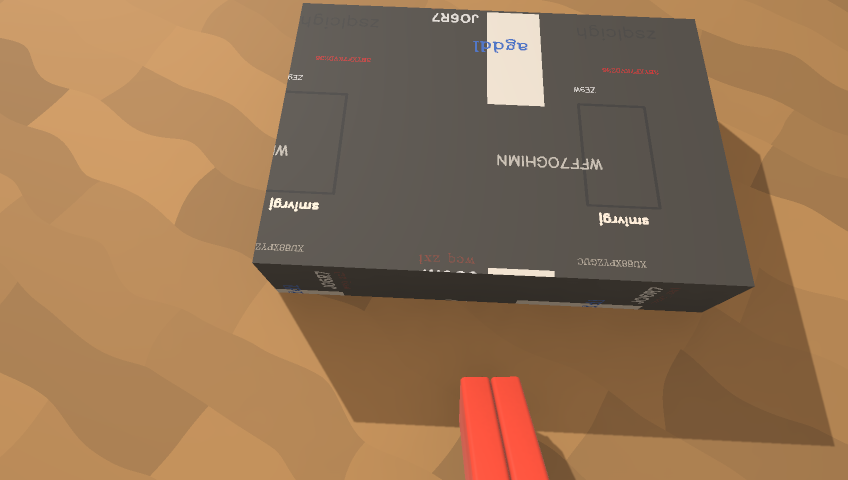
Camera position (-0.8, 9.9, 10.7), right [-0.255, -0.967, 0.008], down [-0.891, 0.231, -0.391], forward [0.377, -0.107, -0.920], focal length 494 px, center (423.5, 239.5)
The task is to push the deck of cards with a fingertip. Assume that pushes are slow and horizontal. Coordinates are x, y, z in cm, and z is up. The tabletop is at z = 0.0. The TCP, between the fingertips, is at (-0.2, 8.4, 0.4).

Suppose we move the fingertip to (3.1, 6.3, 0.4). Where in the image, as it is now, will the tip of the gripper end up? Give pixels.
(528, 227)

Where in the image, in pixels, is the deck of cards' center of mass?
(493, 151)

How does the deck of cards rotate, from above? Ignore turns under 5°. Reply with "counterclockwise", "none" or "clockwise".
counterclockwise

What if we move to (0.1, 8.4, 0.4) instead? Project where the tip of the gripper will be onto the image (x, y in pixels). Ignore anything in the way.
(483, 380)

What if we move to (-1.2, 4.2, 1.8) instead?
(743, 381)

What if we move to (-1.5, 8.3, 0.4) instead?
(511, 466)
